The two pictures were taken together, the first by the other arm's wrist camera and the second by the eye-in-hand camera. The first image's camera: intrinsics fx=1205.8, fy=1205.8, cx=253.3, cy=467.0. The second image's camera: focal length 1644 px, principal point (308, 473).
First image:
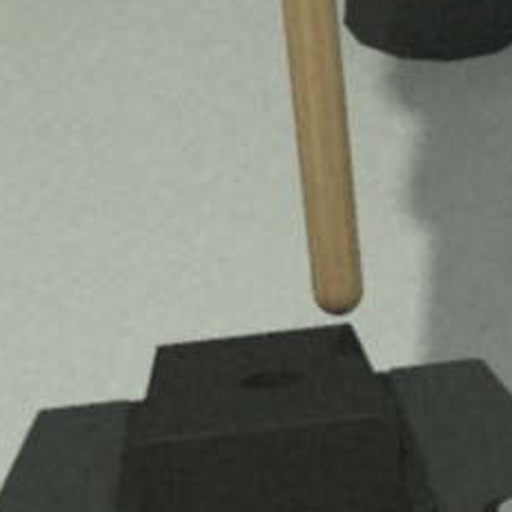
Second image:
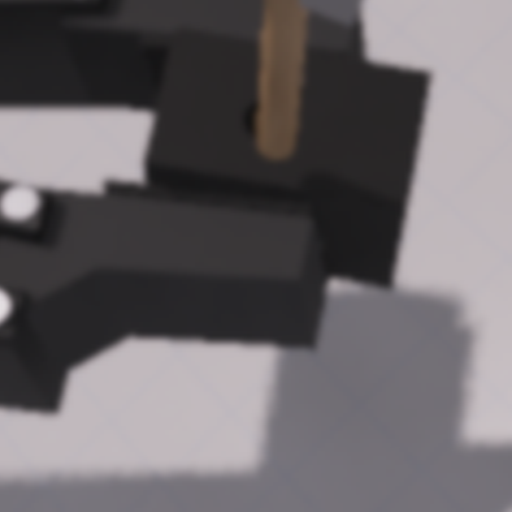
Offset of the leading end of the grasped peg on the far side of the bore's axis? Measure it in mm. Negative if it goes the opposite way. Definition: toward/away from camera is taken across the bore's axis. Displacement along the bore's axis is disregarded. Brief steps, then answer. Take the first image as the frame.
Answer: The first image: leading end at (340, 315), bore at (273, 379)
The second image: leading end at (275, 150), bore at (266, 119)
Let g be the gap along the axis, d the offset away from the first image's camera, and s the offset to the right in the first image
s ≈ 6.6 mm
In the first image it looks 5.0 mm out along the axis: 0.97 g + 0.25 d - 0.01 s = 5.0
In the second image it looks 1.2 mm across the axis (right is positive): 0.97 d - 0.24 s = 1.2
Solving: g = 4.5 mm, d = 2.9 mm
So: 2.9

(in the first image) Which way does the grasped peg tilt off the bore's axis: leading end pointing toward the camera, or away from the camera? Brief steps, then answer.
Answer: If it were straight, the grasped peg would be seen about 78° from end-on
It's seen about 80° from end-on
Its back end leans 80 - 78 = 2° away from the camera, so its leading end points toward the camera
So: toward

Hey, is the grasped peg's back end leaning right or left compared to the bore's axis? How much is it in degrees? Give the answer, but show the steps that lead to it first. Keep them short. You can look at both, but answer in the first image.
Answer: Leading end at (340, 315)
20 mm back along its center line: (317, 83)
If it were straight, that would be at (319, 83)
The difference has a component of 1.5 px left
At about 11.83 px/mm, that's 1.5 / 11.83 = 0.1 mm
Its back end leans asin(0.1 / 20) = 0° that way
So: 0 degrees
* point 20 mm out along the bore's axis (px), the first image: (247, 149)
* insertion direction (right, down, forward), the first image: [0.11, 0.94, 0.32]
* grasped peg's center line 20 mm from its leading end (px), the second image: (282, 60)
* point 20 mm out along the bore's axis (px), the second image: (266, 30)
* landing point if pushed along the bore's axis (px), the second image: (275, 168)
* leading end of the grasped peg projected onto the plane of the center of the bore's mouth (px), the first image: (345, 363)
